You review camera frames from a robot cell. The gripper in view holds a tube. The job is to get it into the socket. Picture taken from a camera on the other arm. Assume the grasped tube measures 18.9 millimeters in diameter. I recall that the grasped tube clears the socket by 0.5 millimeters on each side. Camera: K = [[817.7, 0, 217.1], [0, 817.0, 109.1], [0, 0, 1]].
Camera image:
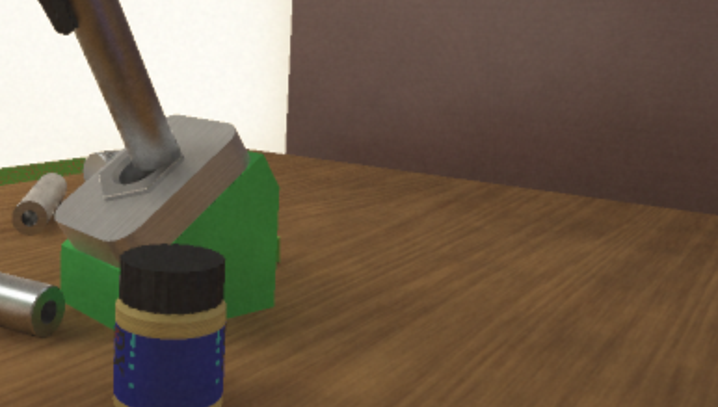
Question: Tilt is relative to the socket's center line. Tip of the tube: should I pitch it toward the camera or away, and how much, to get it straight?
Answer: Toward, 10.0°

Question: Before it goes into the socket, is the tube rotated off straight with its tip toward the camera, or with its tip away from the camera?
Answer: It's rotated with its tip away from the camera.

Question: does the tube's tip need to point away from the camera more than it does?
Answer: no

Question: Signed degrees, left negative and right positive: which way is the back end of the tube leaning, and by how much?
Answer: +5.3°

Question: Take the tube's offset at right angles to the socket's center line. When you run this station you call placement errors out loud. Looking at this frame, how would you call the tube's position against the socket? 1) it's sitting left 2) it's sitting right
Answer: 2
